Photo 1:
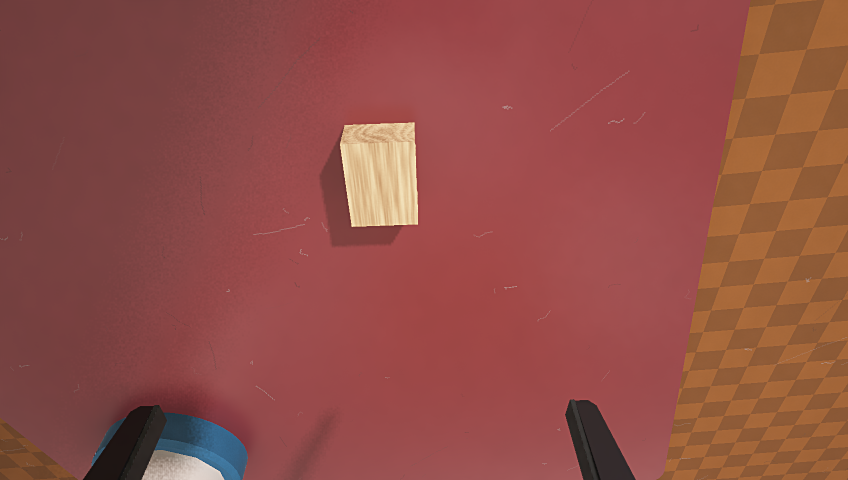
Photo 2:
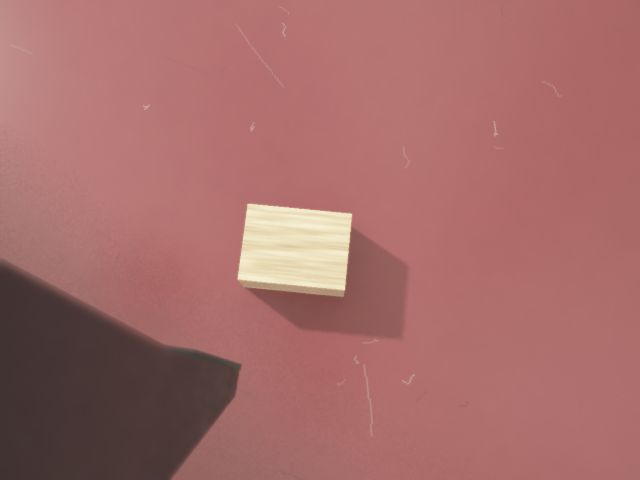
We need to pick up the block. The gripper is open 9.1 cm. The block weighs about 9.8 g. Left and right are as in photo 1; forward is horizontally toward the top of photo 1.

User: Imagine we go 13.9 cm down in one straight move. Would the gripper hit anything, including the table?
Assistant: Yes.
